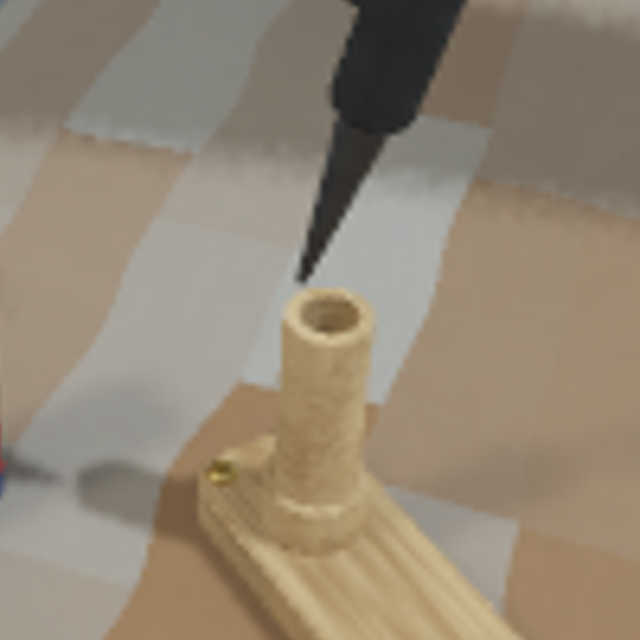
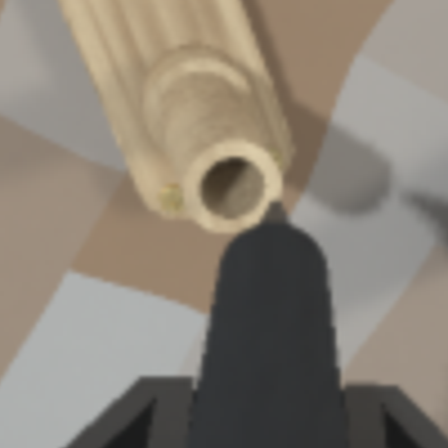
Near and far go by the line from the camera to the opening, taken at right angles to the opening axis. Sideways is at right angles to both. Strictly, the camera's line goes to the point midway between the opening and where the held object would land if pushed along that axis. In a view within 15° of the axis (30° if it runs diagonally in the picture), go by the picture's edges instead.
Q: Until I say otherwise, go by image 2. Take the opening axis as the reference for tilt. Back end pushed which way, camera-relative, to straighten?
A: Away from the camera.
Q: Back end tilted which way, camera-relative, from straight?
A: Toward the camera.
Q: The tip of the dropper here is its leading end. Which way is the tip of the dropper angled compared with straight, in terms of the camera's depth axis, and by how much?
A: Away from the camera, 13°
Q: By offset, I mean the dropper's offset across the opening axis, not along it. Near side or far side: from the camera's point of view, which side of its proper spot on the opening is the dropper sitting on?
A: Far side
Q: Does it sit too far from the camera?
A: Yes.
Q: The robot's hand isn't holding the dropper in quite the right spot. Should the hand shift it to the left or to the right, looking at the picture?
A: It should shift it to the left.
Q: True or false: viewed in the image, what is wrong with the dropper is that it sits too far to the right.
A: True
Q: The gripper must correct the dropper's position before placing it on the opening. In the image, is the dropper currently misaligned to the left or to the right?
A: To the right
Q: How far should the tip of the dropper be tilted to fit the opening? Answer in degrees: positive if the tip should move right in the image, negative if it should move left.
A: -6°
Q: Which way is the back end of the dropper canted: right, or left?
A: It's canted left.
